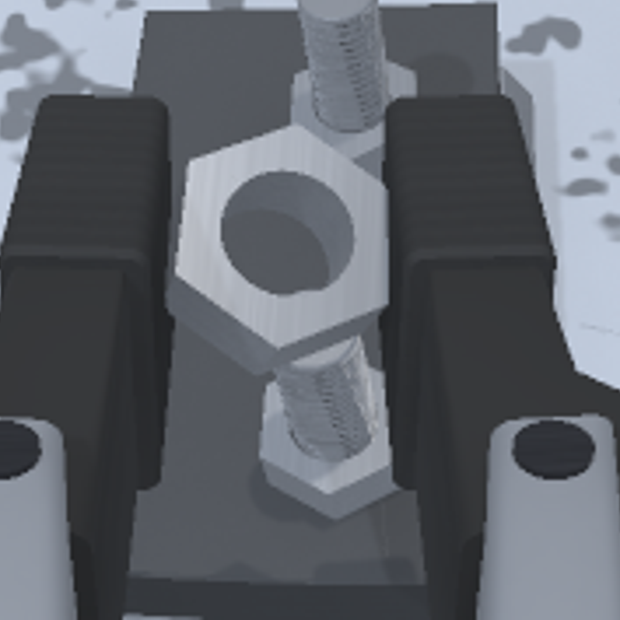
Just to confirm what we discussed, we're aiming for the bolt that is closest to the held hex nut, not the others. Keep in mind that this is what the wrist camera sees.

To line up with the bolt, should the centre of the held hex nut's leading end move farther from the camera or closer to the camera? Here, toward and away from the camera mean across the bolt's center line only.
farther
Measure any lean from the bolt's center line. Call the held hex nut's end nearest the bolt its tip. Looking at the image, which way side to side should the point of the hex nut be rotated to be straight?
Right
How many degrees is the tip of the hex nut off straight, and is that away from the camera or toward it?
16°, away from the camera
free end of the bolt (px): [311, 327]
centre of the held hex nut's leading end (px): [265, 268]
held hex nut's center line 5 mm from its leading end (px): [278, 247]
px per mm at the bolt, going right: 9.9
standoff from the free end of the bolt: 34.9 mm
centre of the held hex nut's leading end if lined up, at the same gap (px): [266, 135]
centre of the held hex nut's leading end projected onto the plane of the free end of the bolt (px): [312, 443]
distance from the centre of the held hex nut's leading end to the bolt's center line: 13.2 mm
